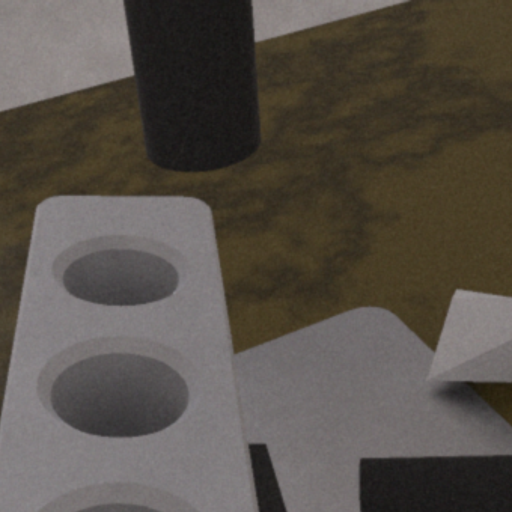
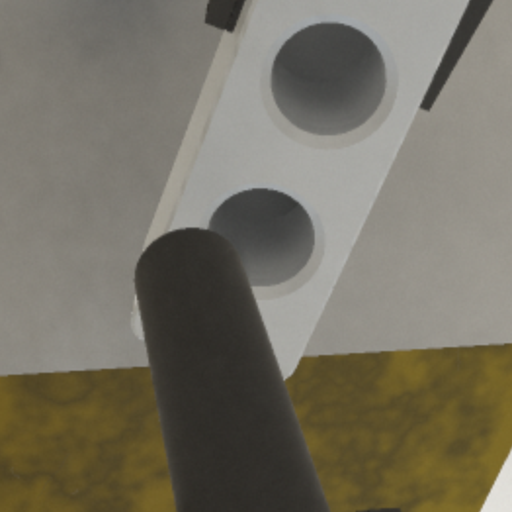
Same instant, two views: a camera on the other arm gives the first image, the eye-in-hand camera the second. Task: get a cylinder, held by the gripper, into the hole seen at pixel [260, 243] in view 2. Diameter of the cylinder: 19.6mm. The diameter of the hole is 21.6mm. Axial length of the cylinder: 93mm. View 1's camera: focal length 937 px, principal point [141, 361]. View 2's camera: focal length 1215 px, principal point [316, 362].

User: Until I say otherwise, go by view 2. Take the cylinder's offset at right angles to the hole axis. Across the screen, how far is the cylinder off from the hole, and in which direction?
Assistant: 13.1 mm to the left
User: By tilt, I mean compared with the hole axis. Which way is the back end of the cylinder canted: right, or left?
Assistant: It's canted right.
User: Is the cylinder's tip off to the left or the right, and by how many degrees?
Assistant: The left, 10°
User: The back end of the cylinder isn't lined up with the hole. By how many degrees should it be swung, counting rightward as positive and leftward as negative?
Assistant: -10°
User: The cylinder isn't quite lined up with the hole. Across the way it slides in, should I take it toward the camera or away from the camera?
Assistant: away
